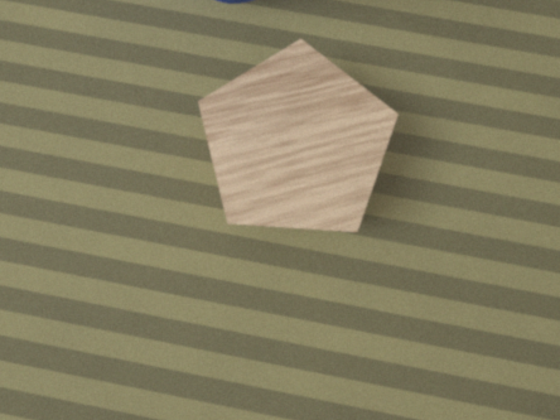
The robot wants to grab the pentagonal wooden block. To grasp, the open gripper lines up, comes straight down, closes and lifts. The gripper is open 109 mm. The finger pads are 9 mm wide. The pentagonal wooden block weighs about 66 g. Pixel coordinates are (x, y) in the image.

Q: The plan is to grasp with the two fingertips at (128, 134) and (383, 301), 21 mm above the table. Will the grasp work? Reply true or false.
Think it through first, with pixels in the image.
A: Way in: clear.
The fingers overlap it by 14 mm from their tips.
They meet a corner or a slope.
That's too steep for friction to hold.
Answer: false
